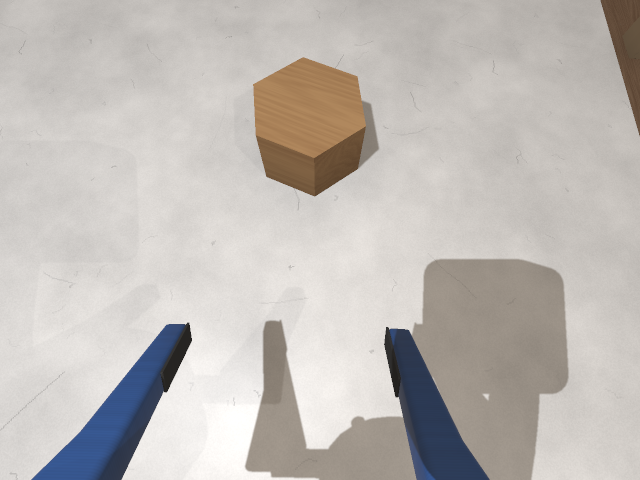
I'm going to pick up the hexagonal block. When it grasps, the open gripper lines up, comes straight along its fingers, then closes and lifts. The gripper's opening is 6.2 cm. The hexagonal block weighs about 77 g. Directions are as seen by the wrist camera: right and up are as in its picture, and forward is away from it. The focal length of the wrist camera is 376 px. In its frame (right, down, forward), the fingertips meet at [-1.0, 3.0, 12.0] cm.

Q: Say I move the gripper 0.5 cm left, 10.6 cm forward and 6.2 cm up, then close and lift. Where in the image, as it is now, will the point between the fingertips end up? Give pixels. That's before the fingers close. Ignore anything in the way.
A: [295, 186]

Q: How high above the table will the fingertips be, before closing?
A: 0.9 cm

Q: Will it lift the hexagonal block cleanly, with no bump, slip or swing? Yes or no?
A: No

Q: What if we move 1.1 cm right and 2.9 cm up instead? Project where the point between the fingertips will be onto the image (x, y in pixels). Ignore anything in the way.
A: [321, 242]

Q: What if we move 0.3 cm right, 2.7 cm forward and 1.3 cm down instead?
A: [302, 349]

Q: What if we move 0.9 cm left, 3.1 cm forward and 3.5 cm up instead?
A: [271, 228]

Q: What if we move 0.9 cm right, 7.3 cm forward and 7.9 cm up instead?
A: [318, 144]

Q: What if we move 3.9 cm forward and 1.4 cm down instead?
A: [295, 343]

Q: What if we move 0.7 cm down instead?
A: [287, 354]

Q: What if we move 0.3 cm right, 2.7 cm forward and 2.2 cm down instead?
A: [301, 372]

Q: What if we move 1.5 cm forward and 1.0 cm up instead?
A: [292, 296]
